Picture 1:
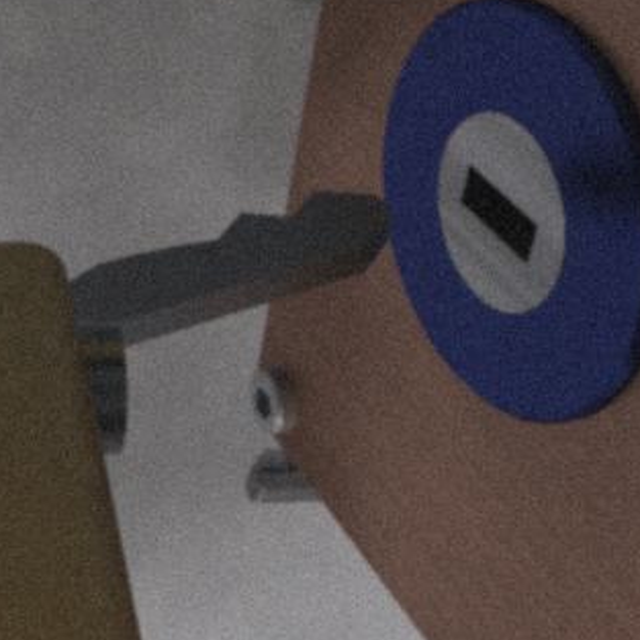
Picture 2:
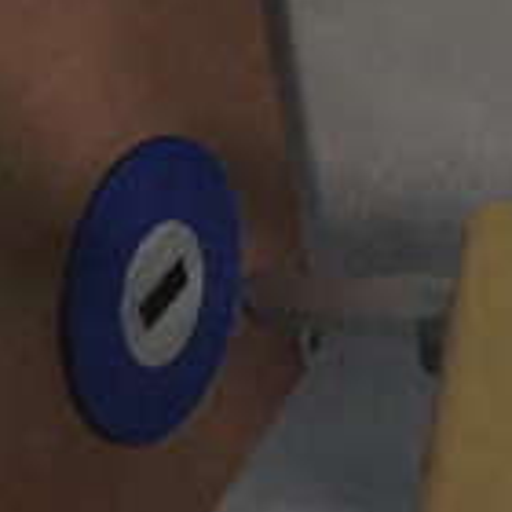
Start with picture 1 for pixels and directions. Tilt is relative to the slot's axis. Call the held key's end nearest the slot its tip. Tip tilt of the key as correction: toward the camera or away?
As correction, the tip should be tilted 5° away from the camera.
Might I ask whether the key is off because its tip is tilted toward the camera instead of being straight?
Yes
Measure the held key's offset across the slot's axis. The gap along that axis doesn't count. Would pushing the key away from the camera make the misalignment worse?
Yes
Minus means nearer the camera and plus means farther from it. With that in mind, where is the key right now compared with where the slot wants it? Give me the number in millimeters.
+1.7 mm
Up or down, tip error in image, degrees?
Up 6°
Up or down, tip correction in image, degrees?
Down 6°
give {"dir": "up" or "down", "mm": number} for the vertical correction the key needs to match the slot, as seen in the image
{"dir": "down", "mm": 1.1}
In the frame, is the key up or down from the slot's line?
It's up from the line in the frame.
